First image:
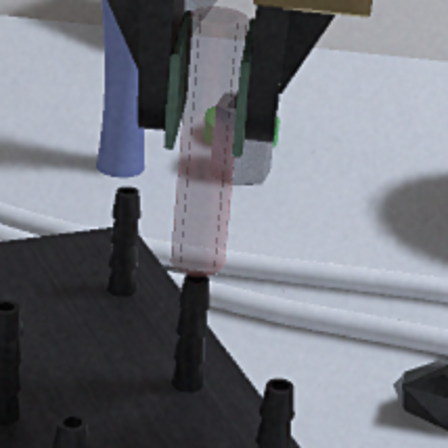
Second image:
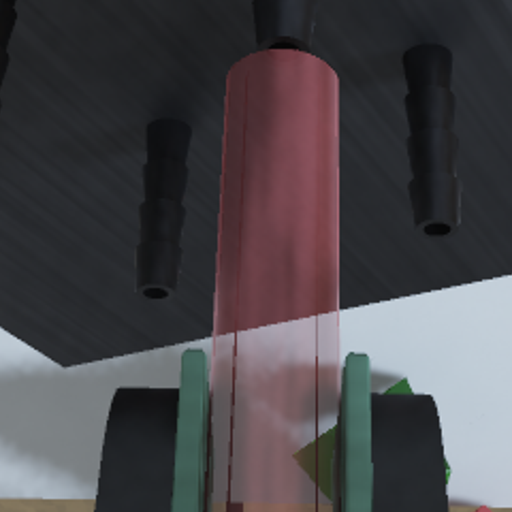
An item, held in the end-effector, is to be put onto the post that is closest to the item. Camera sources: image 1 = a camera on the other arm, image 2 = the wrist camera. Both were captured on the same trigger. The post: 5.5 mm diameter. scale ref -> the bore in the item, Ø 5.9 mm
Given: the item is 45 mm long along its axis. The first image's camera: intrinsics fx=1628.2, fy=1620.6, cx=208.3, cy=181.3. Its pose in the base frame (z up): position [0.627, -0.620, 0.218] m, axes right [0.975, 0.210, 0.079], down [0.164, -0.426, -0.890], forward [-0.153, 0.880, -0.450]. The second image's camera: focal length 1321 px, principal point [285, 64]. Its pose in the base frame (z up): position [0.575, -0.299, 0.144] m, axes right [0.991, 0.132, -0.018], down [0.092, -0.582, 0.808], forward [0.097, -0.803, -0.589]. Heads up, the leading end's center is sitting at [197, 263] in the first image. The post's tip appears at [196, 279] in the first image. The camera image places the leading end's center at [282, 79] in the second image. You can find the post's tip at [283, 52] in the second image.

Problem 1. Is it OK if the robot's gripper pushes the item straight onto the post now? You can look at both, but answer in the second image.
Yes. It's lined up and straight, so slide it straight on.
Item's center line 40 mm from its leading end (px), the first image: [216, 44]
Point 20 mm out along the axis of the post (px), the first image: [205, 174]
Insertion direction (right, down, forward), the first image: [-0.08, 0.89, 0.45]
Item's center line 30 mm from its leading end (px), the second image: [273, 440]
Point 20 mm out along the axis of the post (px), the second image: [278, 270]
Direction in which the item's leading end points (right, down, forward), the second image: [0.02, -0.81, 0.59]
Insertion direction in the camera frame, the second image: [0.02, -0.81, 0.59]
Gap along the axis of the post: 3 mm
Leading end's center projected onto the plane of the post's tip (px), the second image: [283, 51]
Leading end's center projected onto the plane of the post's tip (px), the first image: [196, 278]
